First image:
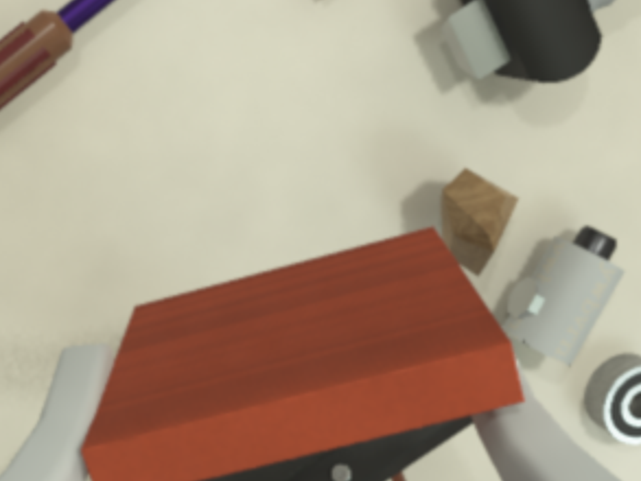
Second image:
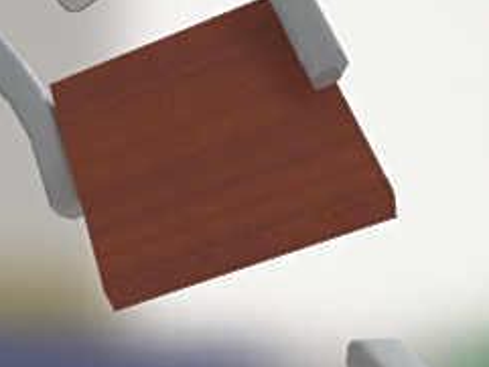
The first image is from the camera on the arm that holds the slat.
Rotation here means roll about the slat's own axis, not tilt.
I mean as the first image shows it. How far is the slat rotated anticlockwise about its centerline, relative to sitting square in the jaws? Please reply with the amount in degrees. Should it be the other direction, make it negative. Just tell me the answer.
12
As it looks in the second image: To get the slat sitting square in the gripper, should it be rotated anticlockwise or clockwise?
Anticlockwise
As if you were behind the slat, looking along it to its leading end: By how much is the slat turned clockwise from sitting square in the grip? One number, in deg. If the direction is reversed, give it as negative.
-12
